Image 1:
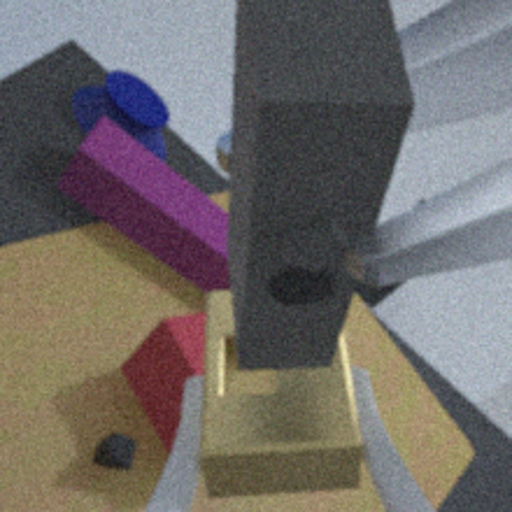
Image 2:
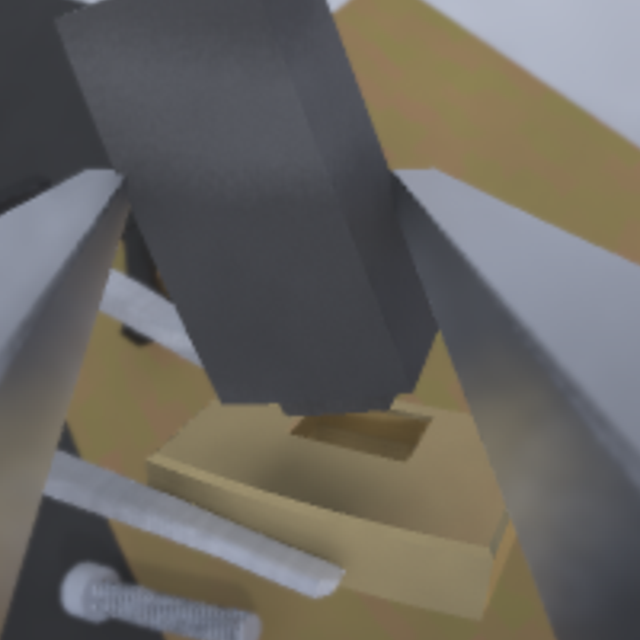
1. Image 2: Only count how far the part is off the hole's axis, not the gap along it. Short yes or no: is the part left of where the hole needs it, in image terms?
Yes
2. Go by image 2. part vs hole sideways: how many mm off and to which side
2 mm, left
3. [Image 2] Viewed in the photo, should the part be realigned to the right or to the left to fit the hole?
Right
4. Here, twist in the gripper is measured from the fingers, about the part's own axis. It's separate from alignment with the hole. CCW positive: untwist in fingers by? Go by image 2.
+26°
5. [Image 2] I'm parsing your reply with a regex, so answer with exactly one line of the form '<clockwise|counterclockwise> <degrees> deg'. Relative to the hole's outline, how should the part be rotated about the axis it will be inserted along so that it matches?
clockwise 4 deg
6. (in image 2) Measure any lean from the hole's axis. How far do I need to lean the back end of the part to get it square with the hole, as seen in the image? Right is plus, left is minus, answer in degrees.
20°
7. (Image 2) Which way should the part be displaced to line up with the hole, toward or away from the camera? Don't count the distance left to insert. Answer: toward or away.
away
